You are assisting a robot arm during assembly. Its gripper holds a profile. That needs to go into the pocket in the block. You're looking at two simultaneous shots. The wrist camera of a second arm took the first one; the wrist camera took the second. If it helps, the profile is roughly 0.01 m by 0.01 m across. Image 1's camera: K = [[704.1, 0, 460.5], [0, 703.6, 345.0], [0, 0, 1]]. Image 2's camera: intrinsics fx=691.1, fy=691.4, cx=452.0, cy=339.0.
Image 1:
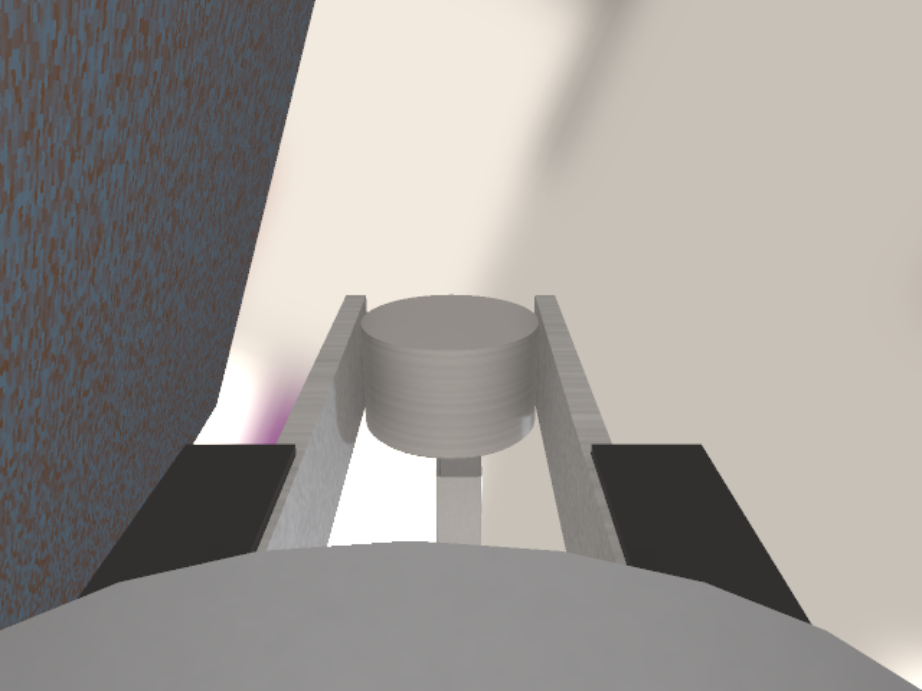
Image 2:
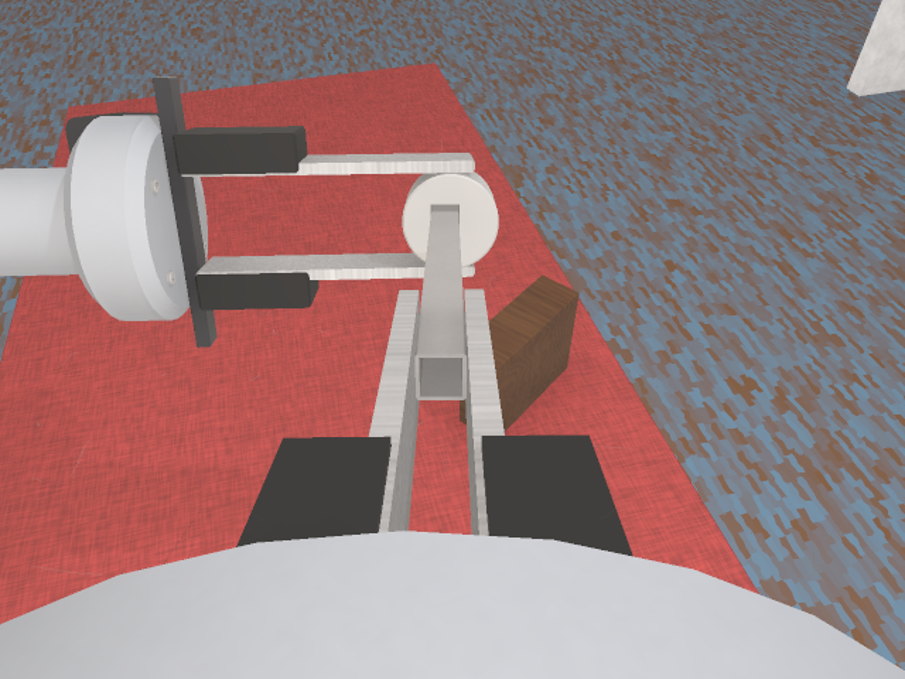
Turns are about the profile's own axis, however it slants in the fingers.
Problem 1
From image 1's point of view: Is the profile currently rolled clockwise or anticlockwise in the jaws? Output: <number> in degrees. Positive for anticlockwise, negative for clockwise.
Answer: 0
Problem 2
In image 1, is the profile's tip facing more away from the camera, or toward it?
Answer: Toward
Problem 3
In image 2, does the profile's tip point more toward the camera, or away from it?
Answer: Away
